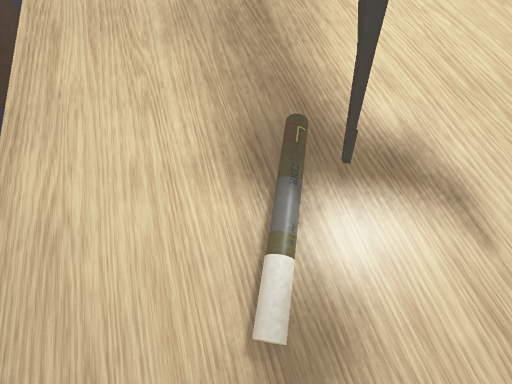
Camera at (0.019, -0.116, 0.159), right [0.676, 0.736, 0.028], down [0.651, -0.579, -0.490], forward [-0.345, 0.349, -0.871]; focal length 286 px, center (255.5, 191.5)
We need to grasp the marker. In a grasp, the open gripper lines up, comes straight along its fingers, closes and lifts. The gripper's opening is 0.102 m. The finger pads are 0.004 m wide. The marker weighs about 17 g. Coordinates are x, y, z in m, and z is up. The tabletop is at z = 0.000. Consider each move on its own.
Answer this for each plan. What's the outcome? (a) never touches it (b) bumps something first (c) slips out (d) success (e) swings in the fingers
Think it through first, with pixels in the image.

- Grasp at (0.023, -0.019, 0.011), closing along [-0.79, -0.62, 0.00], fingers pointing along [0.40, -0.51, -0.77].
Open fingertips: (290, 211) and (473, 240)
Their height above the table: 0.011 m
Way in: a finger hits the marker at (288, 197).
Answer: b

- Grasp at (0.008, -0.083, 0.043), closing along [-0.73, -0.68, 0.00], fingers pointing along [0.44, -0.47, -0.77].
Open fingertips: (167, 256) and (415, 278)
Their height above the table: 0.043 m
Way in: clear.
Between the pads: nothing. They close 0.033 m short of it.
Answer: a

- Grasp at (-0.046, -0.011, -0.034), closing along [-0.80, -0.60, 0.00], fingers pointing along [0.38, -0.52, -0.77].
Open fingertips: (228, 170) and (355, 193)
Their height above the table: -0.034 m
Way in: a finger hits the table at (235, 113).
Answer: b

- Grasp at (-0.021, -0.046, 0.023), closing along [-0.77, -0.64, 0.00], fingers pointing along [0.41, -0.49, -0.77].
Open fingertips: (201, 180) and (386, 205)
Their height above the table: 0.023 m
Way in: clear.
Between the pads: nothing. They close 0.007 m short of it.
Answer: a
